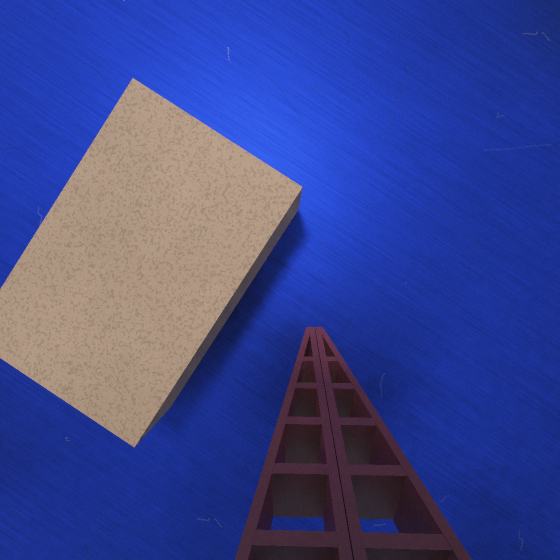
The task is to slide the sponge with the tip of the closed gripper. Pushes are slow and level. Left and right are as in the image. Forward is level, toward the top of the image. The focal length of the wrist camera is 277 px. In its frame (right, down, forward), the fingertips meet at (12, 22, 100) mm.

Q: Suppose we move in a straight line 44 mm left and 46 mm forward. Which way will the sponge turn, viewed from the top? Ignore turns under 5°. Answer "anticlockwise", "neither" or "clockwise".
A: anticlockwise

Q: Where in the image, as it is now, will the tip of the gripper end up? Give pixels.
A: (191, 214)

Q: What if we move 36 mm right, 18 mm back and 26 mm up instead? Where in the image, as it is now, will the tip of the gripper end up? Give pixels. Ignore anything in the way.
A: (462, 433)

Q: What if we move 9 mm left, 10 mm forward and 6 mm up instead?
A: (289, 315)

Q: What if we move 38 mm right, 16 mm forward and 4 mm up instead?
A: (426, 298)

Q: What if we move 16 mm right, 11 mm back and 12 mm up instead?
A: (368, 384)

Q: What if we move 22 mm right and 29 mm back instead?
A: (374, 420)
